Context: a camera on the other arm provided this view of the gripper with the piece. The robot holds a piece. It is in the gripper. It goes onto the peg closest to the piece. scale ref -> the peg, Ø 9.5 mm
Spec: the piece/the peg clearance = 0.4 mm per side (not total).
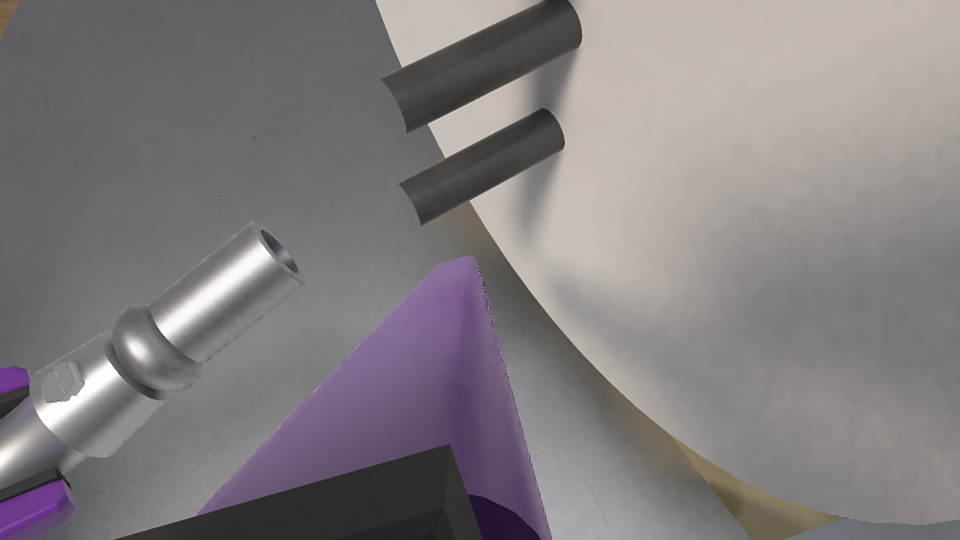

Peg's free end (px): (407, 206)
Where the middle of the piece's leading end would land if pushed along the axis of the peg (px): (399, 189)
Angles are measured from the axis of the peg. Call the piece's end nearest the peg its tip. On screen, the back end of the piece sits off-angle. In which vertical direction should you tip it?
Up
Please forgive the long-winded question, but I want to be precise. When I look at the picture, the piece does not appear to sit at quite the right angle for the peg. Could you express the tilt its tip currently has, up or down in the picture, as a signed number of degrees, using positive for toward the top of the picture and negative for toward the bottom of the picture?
+10°
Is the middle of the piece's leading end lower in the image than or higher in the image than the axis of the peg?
Higher
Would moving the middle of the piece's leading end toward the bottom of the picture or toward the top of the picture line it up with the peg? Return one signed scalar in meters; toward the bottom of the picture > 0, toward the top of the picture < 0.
0.0035
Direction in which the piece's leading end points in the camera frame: [0.78, -0.62, 0.01]
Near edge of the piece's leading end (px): (273, 256)
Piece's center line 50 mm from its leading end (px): (64, 422)
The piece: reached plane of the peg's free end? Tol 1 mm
No
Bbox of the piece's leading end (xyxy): [252, 220, 307, 283]
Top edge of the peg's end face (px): (395, 184)
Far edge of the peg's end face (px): (403, 208)
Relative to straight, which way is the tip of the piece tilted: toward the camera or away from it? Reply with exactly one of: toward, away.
toward
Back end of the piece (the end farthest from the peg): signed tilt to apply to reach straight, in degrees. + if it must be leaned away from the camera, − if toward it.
-13°
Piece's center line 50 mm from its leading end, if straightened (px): (4, 396)
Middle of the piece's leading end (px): (280, 251)
